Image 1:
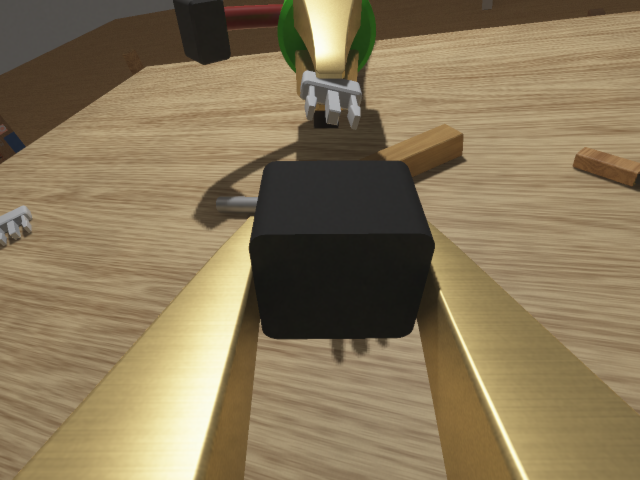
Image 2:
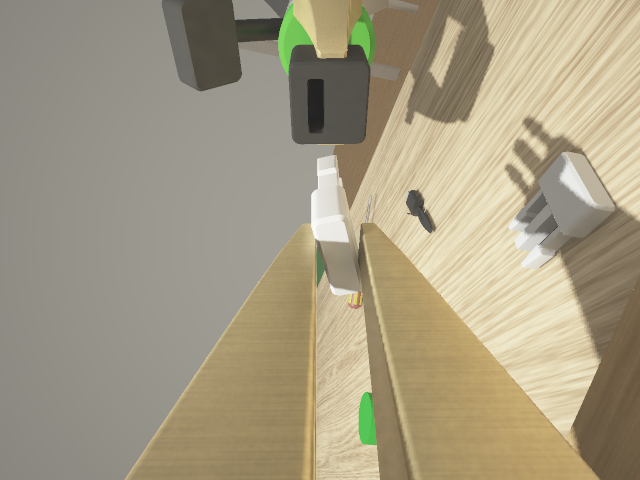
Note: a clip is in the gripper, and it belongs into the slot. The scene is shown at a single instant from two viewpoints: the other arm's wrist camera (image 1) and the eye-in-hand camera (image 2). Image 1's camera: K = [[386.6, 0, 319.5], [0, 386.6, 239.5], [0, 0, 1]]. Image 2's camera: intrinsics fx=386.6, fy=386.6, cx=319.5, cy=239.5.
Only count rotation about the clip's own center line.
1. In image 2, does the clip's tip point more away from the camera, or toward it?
away

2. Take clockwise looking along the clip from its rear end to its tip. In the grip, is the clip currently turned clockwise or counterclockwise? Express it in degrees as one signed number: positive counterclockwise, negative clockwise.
+12.9

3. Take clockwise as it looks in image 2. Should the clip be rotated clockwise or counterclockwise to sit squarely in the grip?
clockwise

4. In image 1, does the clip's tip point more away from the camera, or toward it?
toward

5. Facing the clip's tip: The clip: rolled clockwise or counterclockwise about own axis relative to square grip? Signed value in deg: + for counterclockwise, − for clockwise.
-12.9

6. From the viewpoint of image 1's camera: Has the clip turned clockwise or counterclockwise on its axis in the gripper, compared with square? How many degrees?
12.9° clockwise
